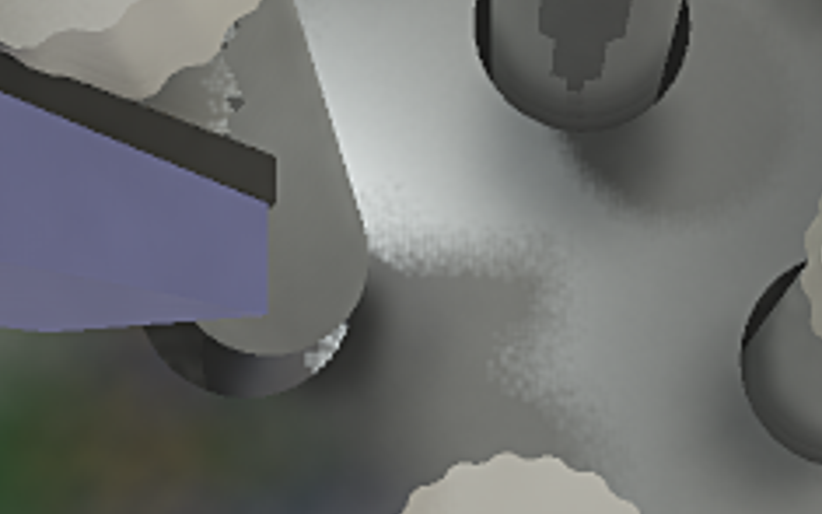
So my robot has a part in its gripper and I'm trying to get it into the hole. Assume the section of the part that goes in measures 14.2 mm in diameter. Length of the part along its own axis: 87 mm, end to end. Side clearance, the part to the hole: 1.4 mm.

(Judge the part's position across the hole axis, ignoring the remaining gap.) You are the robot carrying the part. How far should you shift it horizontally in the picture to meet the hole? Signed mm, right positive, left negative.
-3.4 mm
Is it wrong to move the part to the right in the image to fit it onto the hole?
Yes
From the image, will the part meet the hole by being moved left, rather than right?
Yes
